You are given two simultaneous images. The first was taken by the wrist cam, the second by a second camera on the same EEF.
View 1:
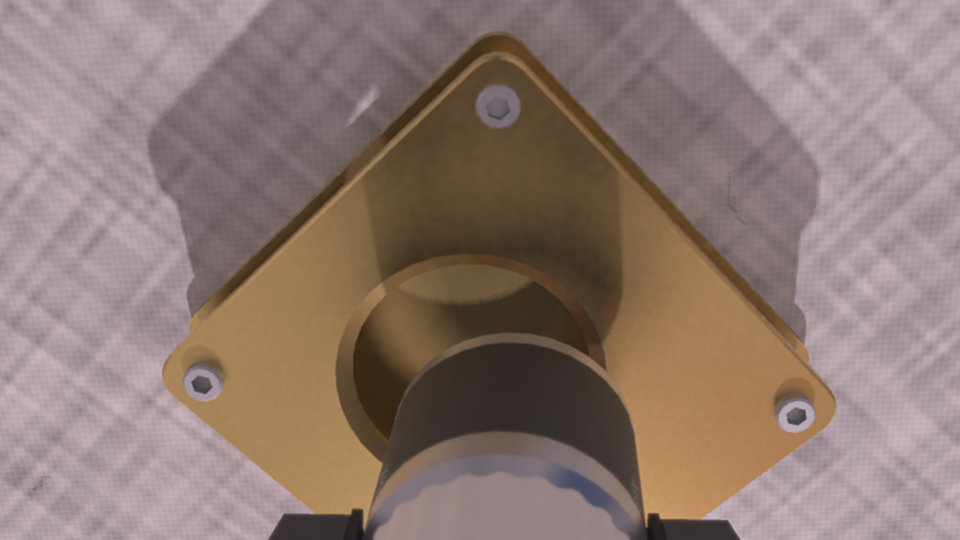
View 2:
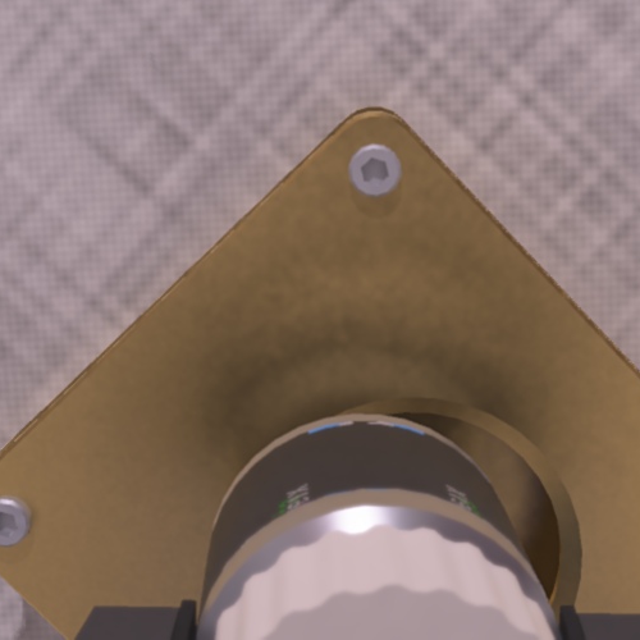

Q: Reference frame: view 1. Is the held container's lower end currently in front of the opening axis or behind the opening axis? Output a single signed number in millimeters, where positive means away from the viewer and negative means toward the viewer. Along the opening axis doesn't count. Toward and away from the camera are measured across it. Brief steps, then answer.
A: View 1: leading end at (514, 432), opening at (470, 379)
View 2: leading end at (359, 553), opening at (413, 560)
Let g be the gap along the axis, d the offset away from view 1's camera, and s the offset to the right in view 1
s ≈ 5.8 mm
In view 1 it looks 6.5 mm out along the axis: 0.48 g + 0.88 d - 0.04 s = 6.5
In view 2 it looks -1.3 mm out along the axis: 0.37 g - 0.93 d - 0.1 s = -1.3
Solving: g = 7.3 mm, d = 3.7 mm
=> 3.7
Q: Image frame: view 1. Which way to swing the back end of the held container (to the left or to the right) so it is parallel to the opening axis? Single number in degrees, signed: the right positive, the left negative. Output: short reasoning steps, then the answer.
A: Leading end at (514, 432)
20 mm back along its center line: (507, 526)
If it were straight, that would be at (517, 526)
The difference has a component of 10.0 px to the left
At about 8.94 px/mm, that's 10.0 / 8.94 = 1.1 mm
Its back end leans asin(1.1 / 20) = 3° that way, so its leading end points to the right
=> 3
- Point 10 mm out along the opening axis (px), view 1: (469, 417)
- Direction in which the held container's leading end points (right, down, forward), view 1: [0.07, -0.38, 0.92]
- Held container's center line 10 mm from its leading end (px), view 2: (365, 591)
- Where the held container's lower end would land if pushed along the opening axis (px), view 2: (359, 528)
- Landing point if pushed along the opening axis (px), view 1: (513, 403)
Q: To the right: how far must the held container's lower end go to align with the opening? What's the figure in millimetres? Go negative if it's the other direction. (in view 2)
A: 5.6
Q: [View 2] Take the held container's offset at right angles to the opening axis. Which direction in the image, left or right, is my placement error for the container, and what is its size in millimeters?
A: Left, 5.6 mm
